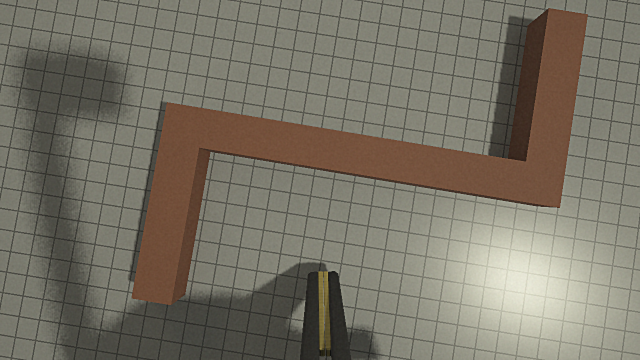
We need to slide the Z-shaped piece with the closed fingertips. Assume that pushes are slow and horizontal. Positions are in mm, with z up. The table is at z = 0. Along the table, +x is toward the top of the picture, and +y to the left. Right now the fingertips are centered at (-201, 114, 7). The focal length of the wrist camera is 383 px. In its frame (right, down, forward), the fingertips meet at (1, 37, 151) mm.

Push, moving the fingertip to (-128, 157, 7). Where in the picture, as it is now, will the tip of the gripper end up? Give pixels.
(216, 91)

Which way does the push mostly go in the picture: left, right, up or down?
up

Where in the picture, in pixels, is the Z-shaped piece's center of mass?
(360, 156)

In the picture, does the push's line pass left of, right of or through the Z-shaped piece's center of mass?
Left of it

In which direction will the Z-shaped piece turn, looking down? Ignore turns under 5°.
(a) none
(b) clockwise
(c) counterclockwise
b

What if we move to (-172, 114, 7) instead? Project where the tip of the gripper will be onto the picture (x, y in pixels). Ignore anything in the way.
(323, 200)

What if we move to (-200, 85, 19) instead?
(403, 278)
